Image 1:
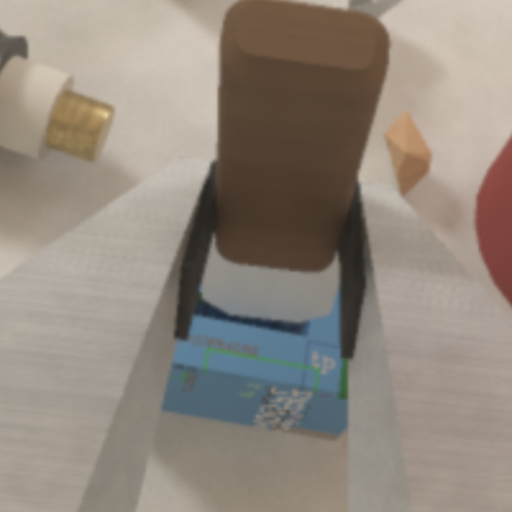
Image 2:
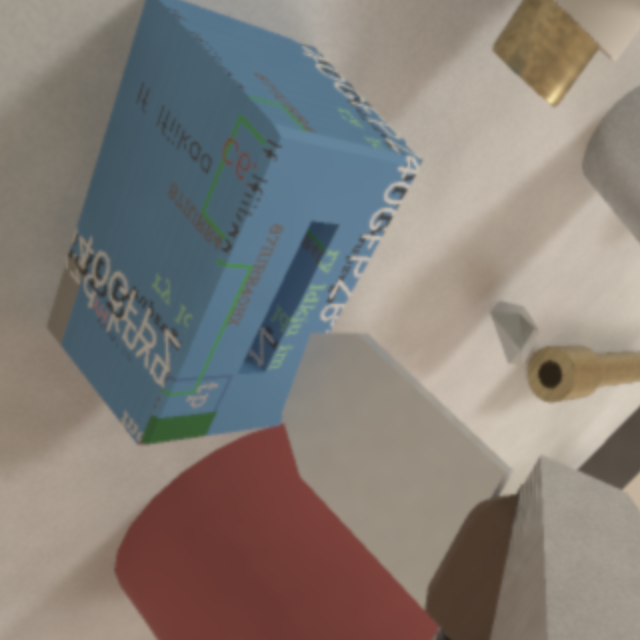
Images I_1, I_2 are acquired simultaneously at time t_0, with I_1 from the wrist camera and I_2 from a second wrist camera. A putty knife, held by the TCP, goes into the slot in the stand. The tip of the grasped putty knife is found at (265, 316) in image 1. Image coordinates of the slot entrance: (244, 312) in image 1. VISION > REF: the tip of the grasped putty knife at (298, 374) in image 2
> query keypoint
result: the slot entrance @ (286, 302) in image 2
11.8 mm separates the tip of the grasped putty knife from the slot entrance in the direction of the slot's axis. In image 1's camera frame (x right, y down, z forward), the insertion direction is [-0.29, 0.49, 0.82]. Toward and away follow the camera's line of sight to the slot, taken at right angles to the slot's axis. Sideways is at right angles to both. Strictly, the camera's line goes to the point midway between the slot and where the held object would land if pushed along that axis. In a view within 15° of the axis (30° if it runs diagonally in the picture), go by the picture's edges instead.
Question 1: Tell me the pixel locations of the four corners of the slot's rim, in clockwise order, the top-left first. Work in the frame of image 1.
(179, 287), (310, 313), (307, 337), (175, 311)
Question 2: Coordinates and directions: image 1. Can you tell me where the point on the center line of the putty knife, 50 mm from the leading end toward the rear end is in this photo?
(281, 206)
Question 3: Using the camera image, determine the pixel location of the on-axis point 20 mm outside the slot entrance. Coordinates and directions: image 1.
(262, 272)
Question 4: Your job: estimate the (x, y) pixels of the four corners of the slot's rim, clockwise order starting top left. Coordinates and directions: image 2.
(311, 220), (339, 224), (264, 372), (236, 374)
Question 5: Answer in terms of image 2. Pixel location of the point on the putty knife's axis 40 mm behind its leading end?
(482, 560)
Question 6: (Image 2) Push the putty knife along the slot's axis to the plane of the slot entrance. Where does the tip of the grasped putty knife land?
(250, 318)
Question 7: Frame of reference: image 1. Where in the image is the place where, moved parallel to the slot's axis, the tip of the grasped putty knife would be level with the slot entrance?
(254, 338)
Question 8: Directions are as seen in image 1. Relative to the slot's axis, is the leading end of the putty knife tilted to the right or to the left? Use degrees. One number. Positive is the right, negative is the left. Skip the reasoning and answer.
6
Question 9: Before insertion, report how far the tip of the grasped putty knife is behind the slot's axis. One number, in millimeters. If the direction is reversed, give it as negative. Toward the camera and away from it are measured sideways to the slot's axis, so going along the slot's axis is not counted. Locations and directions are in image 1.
-4
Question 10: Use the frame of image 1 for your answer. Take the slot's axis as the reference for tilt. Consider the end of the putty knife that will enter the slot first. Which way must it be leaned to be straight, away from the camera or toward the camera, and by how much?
Toward the camera, 6°
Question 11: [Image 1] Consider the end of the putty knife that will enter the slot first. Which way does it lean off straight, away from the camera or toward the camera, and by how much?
Away from the camera, 6°
